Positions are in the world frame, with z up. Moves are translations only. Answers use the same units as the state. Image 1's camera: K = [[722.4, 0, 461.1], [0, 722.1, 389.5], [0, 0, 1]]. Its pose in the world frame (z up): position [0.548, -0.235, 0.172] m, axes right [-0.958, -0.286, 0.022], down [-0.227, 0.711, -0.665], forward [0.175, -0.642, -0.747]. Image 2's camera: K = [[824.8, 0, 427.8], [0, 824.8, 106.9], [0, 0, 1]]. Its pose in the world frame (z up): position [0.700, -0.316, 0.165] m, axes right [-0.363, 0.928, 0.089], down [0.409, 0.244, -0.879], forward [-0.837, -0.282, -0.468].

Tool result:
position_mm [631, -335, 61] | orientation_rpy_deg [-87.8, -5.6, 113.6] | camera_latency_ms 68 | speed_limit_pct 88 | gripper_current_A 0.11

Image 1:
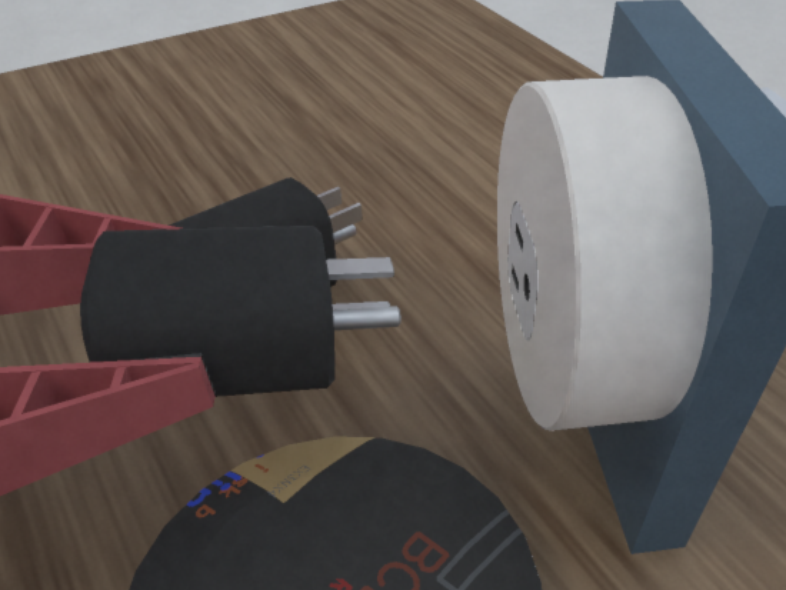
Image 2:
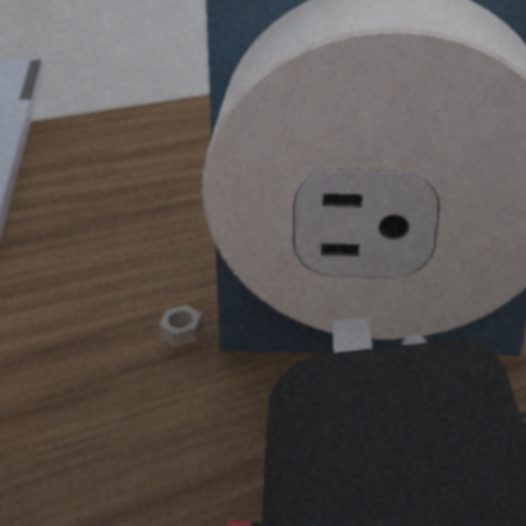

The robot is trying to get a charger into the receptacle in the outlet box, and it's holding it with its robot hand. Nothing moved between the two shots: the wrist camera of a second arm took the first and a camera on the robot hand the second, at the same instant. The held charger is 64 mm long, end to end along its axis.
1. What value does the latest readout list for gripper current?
0.11 A
